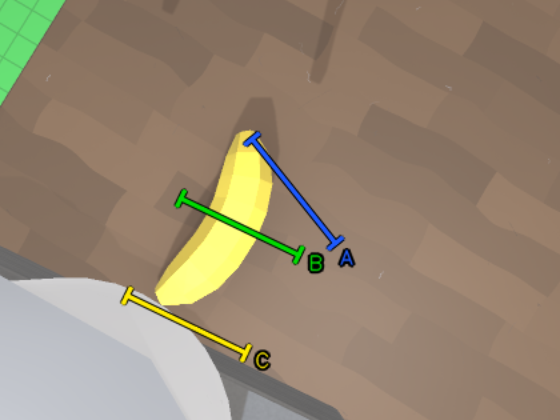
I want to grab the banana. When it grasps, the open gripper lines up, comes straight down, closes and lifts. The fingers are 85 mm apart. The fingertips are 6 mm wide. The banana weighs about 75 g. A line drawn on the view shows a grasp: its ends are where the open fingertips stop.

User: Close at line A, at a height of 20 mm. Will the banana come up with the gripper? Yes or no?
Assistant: No
